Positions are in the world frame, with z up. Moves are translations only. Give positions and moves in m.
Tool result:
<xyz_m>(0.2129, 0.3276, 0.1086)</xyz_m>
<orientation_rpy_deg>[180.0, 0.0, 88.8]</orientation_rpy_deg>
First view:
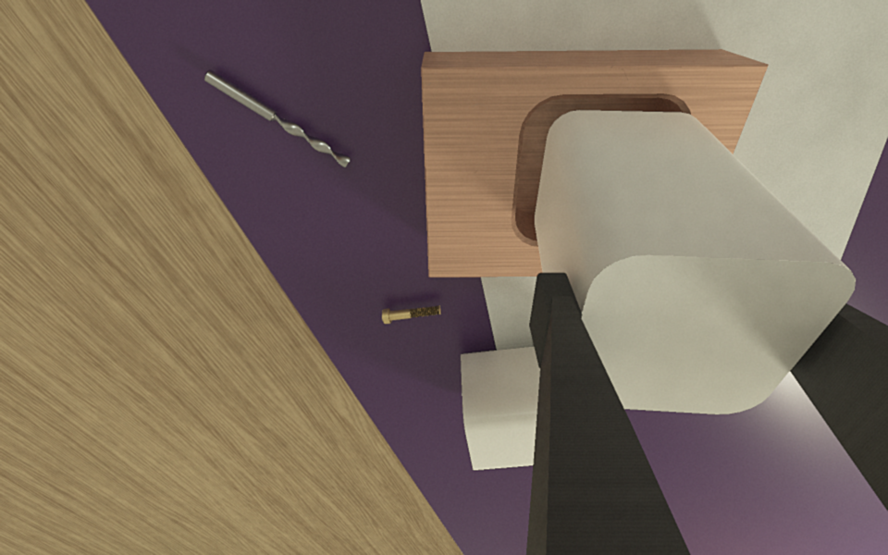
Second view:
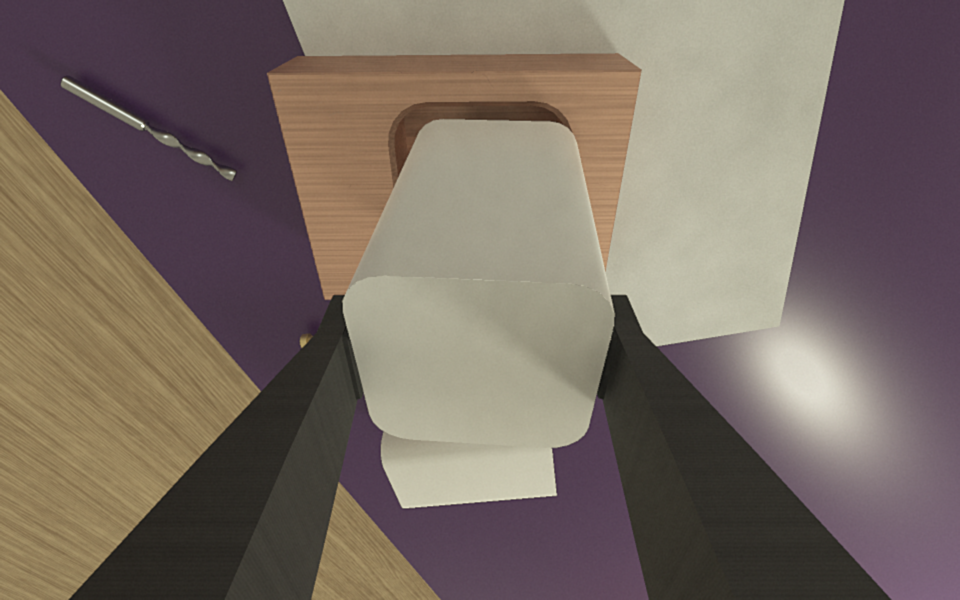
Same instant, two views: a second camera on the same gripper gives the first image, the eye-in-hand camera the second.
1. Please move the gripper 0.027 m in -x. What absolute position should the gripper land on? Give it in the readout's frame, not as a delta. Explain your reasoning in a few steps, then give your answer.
Now at (0.2129, 0.3276, 0.1086)
Move by (-0.0270, 0.0000, 0.0000)
x: 0.2129 - 0.0270 = 0.1859
y: 0.3276 + 0.0000 = 0.3276
z: 0.1086 + 0.0000 = 0.1086
Answer: (0.1859, 0.3276, 0.1086)
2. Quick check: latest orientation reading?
[180.0, 0.0, 88.8]
